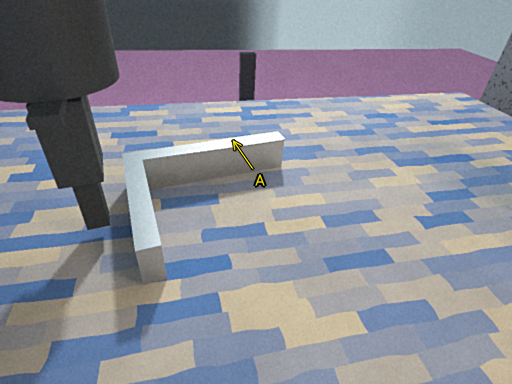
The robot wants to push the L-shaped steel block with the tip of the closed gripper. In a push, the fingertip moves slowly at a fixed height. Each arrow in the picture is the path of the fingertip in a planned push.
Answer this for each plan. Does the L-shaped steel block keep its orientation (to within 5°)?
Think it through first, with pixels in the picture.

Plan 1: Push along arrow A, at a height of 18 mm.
Center of mass: [185, 179]
Path: [252, 168] to [233, 141]
Looking along the push, its line passes 62 mm right of the center of mass.
Pushing on the right turns it counterclockwise.
Answer: No
